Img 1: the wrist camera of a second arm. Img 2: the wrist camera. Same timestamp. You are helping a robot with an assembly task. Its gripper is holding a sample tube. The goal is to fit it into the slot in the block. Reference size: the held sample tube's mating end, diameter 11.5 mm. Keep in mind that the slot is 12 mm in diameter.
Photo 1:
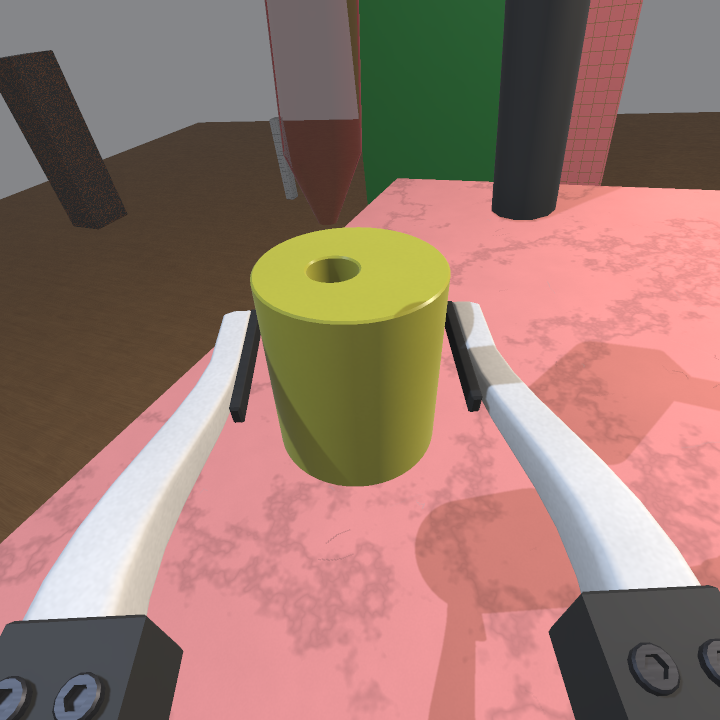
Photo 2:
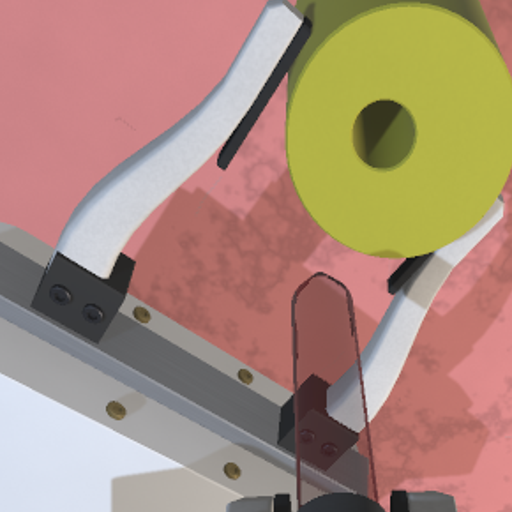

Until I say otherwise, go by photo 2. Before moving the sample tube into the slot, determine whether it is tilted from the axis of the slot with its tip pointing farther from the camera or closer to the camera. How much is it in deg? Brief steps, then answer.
If it were straight, the sample tube would be seen about 29° from end-on
It's seen about 27° from end-on
Its tail end leans 29 - 27 = 2° closer to the camera, so its tip points farther from the camera
=> 2 deg farther

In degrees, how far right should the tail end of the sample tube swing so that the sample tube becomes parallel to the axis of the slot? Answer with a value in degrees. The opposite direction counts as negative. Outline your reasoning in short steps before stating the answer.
Tip at (320, 278)
50 mm back along its center line: (333, 440)
If it were straight, that would be at (322, 451)
The difference has a component of 11.7 px right
At about 6.53 px/mm, that's 11.7 / 6.53 = 1.8 mm
Its tail end leans asin(1.8 / 50) = 2° that way, so its tip points left
=> -2

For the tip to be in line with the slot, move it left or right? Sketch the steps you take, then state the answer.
Tip at (320, 278), slot at (383, 136)
Gap along the axis ≈ 19.5 mm
Pushed straight in, it lands at (319, 229)
Its miss has a component of 70.0 px left
Scale that way ≈ 5.02 px/mm
Offset = 70.0 / 5.02 = 13.9 mm
=> right

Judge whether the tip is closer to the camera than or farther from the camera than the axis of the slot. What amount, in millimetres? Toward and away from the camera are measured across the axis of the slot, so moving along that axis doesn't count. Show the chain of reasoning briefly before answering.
Photo 2: tip at (320, 278), slot at (383, 136)
Photo 1: tip at (327, 221), slot at (332, 268)
Let g be the gap along the axis, d the offset away from photo 2's camera, and s the offset to the right in photo 2
s ≈ -13.9 mm
In photo 2 it looks 21.0 mm out along the axis: 0.36 g + 0.93 d + 0.1 s = 21.0
In photo 1 it looks 7.3 mm out along the axis: 0.89 g - 0.36 d + 0.29 s = 7.3
Solving: g = 19.4 mm, d = 16.6 mm
=> 16.6 mm farther
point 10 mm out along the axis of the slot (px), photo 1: (329, 225)
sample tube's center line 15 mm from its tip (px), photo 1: (320, 115)
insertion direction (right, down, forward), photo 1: [0.03, 0.77, 0.63]
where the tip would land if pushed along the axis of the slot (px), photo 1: (335, 323)

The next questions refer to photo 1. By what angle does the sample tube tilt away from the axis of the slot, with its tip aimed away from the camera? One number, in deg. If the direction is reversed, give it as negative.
-3

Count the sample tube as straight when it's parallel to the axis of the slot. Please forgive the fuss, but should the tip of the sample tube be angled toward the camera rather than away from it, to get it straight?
No
